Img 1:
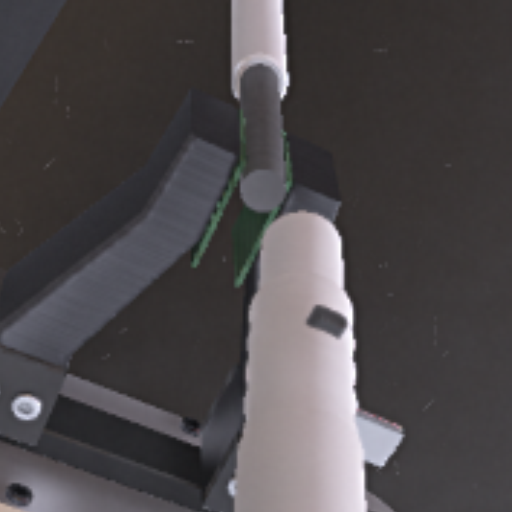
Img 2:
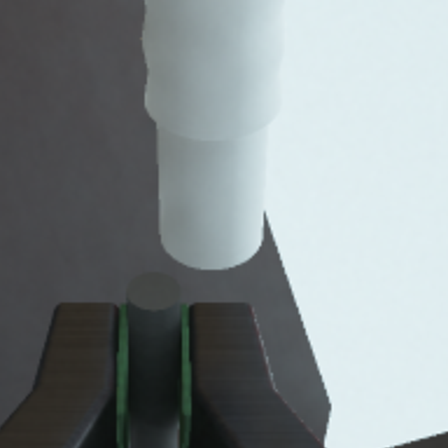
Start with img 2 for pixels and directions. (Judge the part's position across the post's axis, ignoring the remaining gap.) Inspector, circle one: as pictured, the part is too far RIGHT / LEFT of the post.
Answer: Right
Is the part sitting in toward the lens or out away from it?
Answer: in
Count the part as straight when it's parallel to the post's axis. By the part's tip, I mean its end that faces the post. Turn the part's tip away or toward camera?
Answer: toward
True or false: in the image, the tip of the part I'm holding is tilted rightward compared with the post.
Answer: True
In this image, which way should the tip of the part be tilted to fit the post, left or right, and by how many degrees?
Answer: Left, 2 degrees
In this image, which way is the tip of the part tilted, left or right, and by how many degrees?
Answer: Right, 2 degrees
